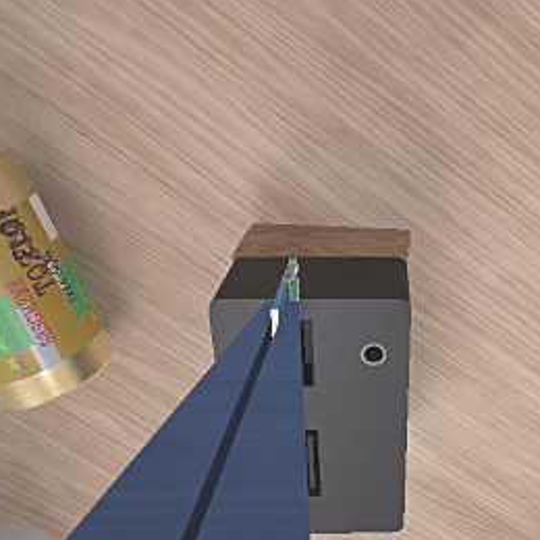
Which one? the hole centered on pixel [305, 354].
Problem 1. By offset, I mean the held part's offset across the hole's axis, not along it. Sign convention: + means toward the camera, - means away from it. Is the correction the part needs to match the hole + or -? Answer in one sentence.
The correction is -.

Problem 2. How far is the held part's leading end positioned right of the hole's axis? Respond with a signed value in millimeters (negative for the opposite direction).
-8.0

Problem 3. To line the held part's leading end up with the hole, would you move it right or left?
right
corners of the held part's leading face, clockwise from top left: (290, 257), (297, 258), (299, 325), (293, 325)
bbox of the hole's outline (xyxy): [297, 321, 313, 386]
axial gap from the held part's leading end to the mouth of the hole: 1.6 mm
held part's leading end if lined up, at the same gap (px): (304, 357)
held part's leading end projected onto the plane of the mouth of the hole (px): (296, 290)
